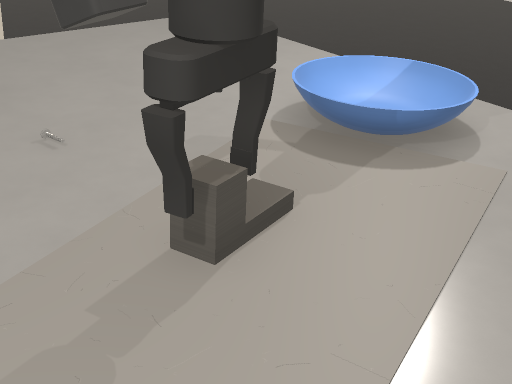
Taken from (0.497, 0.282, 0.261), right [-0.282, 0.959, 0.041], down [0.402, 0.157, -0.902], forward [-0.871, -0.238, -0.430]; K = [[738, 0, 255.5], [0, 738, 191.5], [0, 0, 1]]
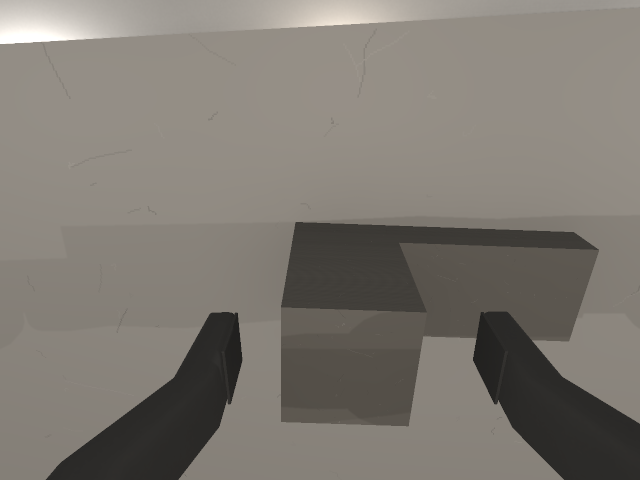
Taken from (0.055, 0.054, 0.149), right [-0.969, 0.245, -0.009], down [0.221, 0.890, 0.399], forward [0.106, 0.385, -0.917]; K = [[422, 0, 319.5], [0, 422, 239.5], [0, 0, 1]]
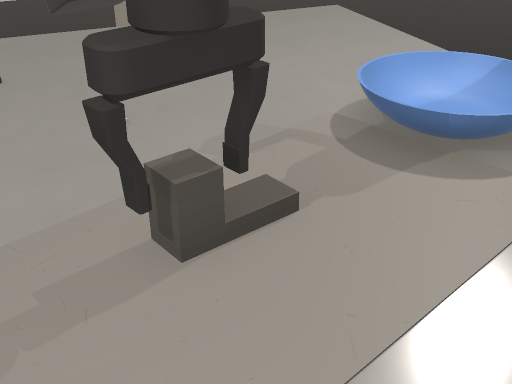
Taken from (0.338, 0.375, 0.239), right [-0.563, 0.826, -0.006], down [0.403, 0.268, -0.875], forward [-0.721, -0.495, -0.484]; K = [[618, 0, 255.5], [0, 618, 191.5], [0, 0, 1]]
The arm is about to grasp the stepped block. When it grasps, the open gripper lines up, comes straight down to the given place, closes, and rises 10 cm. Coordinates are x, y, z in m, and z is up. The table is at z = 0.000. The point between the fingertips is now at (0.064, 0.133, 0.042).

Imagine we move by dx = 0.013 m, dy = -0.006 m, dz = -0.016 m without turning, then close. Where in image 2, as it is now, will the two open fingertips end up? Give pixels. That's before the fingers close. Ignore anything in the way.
(207, 302) and (420, 301)

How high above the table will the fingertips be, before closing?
0.027 m

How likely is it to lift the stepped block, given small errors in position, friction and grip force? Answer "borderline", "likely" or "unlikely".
likely
